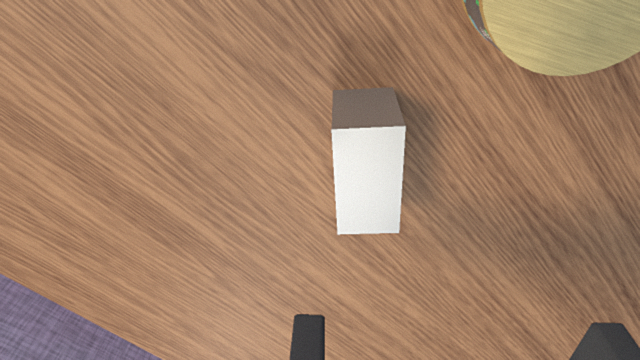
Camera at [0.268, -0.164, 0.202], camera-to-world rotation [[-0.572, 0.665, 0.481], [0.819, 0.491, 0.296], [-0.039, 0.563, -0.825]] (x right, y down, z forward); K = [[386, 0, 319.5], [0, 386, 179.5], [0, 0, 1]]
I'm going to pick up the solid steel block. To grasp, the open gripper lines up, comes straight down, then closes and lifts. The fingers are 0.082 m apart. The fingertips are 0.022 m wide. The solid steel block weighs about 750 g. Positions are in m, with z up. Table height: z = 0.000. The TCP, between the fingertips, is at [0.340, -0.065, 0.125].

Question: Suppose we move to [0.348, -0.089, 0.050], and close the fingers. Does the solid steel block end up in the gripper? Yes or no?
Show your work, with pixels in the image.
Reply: Open fingertips: [279, 188] and [450, 190]
Their height above the table: 0.050 m
Way in: clear.
Between the pads: nothing. They close 0.003 m short of it.
Answer: No

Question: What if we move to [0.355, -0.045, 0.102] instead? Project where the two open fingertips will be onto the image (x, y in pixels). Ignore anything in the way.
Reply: [345, 323] and [545, 329]

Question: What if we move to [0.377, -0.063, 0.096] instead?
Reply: [282, 320] and [469, 325]

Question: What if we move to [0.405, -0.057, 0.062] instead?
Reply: [273, 296] and [422, 300]

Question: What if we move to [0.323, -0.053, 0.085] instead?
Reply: [376, 239] and [582, 243]
